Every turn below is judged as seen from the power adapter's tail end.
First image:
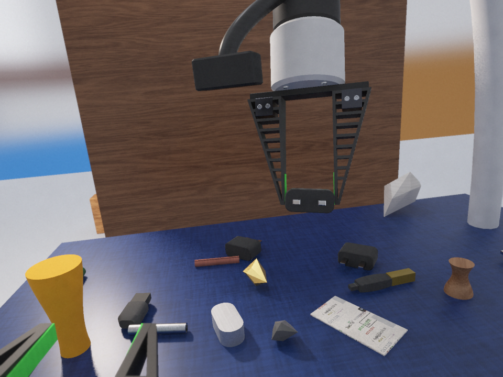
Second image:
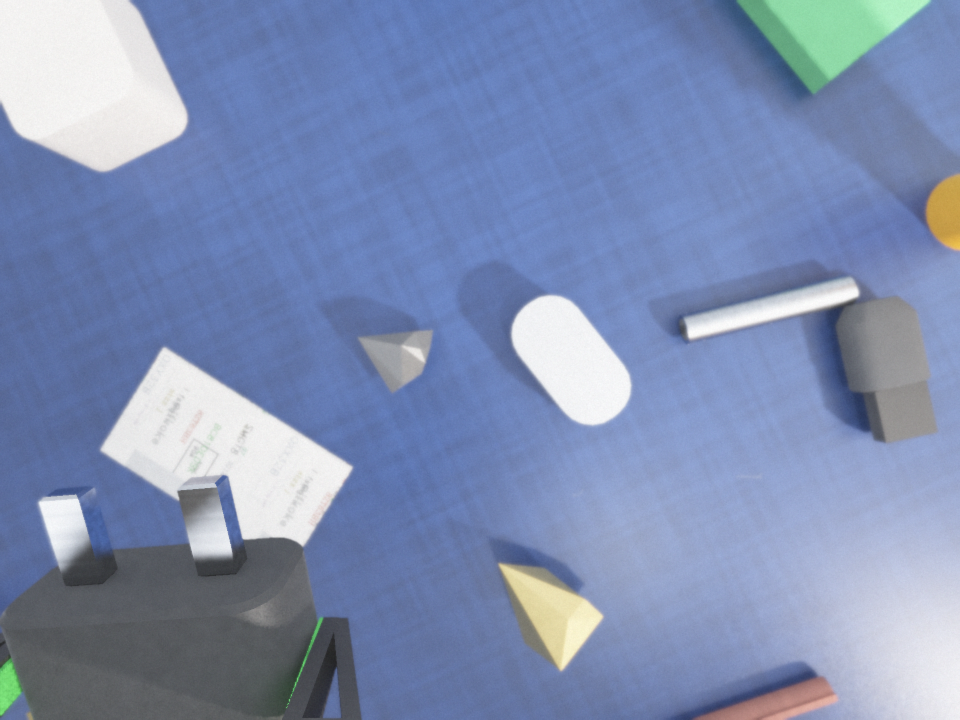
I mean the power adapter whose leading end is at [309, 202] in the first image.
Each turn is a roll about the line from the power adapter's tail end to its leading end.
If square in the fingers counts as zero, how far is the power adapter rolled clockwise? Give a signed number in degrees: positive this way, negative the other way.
-3
